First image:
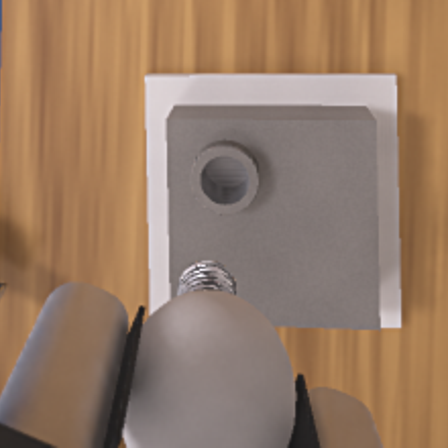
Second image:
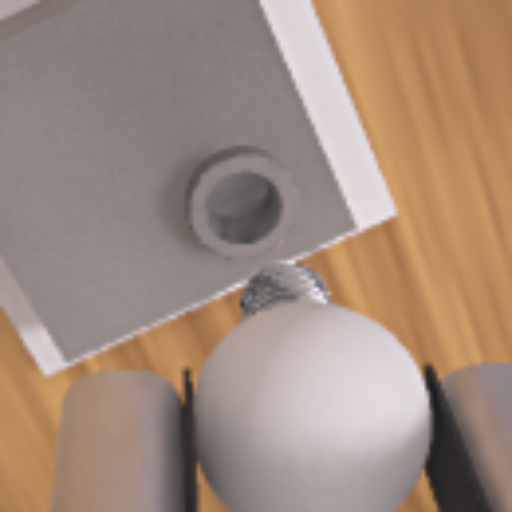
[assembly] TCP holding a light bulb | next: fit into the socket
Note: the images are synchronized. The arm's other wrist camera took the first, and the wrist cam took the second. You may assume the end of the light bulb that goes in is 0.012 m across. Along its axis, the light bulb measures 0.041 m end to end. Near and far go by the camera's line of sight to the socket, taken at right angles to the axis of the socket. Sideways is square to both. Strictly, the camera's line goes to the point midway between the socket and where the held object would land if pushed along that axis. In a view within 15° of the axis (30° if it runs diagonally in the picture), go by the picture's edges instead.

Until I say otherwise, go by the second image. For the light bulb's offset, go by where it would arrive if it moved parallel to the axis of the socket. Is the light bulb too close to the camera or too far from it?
Too close
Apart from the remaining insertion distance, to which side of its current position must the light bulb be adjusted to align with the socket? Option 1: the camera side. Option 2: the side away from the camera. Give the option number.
2
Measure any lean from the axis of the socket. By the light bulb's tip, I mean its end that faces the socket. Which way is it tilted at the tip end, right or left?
right
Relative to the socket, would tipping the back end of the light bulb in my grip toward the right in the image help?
Yes
